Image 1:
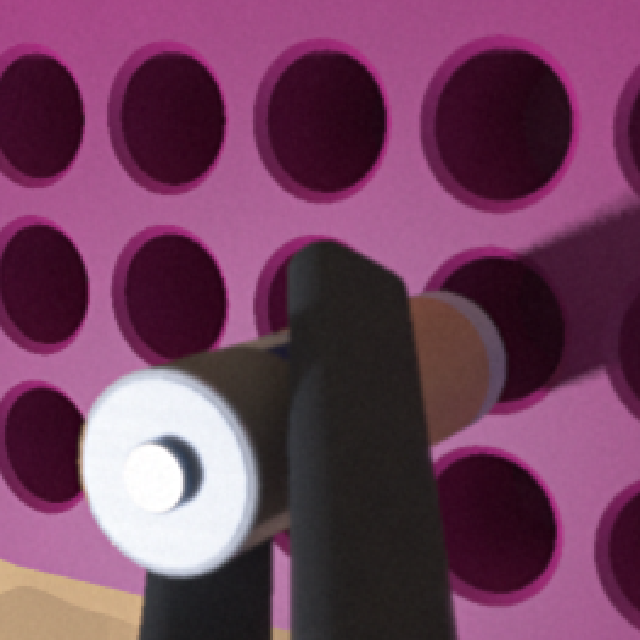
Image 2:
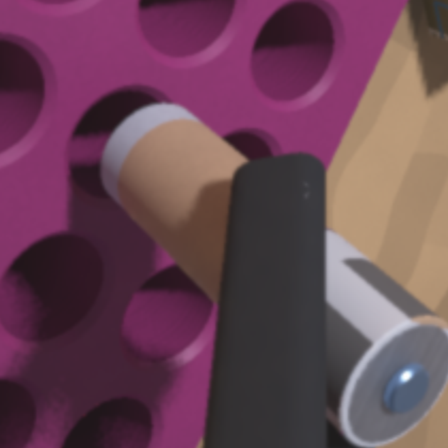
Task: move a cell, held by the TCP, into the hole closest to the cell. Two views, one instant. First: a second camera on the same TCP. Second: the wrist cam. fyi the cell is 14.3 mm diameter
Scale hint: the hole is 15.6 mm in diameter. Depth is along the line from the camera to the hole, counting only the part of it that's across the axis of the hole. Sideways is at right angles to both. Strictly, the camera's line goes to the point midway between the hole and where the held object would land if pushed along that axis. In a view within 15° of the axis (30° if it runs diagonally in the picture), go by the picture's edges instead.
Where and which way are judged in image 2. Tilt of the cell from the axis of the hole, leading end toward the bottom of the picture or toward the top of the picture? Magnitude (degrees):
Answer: up, 5°
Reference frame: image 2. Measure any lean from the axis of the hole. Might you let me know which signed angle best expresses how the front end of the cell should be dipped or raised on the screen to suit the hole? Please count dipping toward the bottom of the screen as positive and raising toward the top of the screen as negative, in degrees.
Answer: +5°
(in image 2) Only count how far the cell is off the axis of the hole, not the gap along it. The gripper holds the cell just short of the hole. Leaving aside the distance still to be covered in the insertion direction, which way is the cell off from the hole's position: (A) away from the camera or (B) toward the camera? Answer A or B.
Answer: B
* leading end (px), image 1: [439, 361]
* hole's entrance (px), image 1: [491, 331]
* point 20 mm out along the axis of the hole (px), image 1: [400, 361]
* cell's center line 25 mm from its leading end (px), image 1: [328, 407]
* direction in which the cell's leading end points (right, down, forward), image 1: [0.42, -0.15, 0.89]
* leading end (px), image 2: [150, 153]
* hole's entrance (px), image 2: [124, 147]
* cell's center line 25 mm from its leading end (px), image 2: [258, 252]
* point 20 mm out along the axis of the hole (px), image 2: [206, 206]
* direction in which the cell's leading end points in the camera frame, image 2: [-0.59, -0.34, 0.73]
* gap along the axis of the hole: 0.84 cm
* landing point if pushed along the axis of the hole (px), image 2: [118, 131]
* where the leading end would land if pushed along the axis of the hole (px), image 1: [474, 349]
